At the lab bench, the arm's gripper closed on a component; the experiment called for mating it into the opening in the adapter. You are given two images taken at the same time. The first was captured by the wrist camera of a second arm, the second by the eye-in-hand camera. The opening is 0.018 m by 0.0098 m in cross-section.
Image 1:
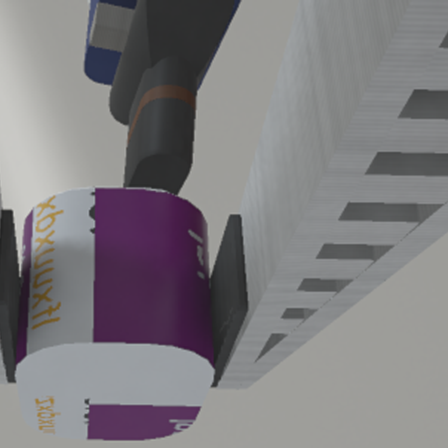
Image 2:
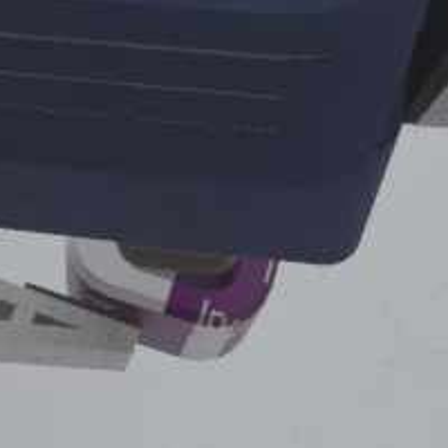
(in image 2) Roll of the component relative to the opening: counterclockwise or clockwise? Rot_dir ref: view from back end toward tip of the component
Counterclockwise

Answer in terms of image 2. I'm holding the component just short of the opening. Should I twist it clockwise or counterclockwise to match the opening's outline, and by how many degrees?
Clockwise, 9 degrees.

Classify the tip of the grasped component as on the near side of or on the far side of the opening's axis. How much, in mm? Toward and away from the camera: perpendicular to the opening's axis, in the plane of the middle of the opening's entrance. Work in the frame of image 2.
Near side, 3.9 mm

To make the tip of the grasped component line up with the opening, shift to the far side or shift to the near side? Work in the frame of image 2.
Far side

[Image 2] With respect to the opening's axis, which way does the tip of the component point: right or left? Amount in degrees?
Right, 7°

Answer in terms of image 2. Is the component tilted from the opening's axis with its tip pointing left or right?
Right

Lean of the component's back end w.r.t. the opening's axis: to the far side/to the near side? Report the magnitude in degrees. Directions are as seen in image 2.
Near side, 4°

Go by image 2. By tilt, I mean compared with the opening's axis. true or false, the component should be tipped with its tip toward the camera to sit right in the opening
true
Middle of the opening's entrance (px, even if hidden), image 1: x=127, y=260
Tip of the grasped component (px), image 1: x=155, y=186
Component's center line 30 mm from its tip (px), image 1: x=169, y=5
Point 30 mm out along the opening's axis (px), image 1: x=126, y=87
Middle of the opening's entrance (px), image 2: x=180, y=248
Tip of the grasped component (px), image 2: x=177, y=244
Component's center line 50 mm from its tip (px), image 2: x=151, y=62
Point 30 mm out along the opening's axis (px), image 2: x=205, y=160
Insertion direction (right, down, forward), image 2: [-0.02, 0.37, 0.93]
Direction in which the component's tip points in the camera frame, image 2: [0.12, 0.34, 0.93]
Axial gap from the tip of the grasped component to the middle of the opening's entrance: 12.0 mm
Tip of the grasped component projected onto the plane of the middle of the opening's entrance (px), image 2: x=169, y=273
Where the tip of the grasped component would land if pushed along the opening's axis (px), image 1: x=156, y=259

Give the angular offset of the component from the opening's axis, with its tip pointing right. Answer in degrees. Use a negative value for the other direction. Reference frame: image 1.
-5

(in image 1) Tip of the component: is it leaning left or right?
Left.
